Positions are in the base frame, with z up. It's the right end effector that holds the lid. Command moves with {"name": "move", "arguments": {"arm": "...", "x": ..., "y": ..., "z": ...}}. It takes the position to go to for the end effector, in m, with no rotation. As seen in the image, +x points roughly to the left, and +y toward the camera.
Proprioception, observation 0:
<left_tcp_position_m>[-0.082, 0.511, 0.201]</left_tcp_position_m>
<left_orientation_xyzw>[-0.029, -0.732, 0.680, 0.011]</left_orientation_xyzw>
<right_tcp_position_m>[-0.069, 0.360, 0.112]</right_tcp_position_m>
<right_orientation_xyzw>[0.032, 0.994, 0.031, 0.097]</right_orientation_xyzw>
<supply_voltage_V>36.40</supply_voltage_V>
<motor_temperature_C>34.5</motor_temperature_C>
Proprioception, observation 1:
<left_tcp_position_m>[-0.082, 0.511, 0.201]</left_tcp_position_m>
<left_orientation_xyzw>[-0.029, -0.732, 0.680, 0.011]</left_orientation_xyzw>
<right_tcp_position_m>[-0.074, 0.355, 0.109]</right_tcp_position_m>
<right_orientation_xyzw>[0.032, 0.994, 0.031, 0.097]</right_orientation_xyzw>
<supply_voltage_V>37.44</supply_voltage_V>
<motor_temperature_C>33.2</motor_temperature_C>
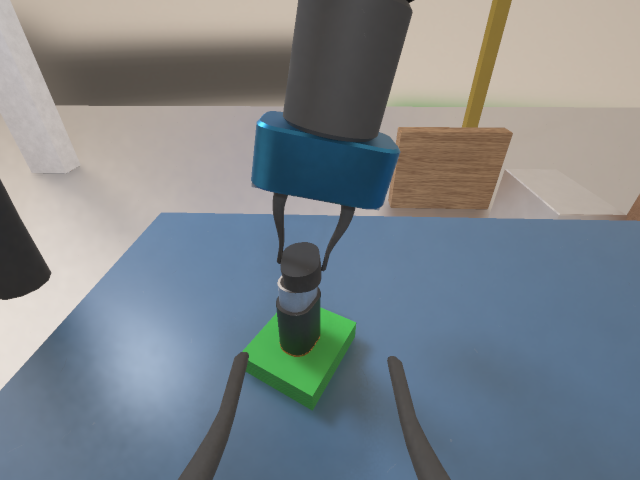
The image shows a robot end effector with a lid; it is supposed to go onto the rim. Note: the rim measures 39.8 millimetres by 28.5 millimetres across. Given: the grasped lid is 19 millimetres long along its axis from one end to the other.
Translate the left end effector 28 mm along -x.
{"name": "move", "arguments": {"arm": "left", "x": -0.110, "y": 0.511, "z": 0.201}}
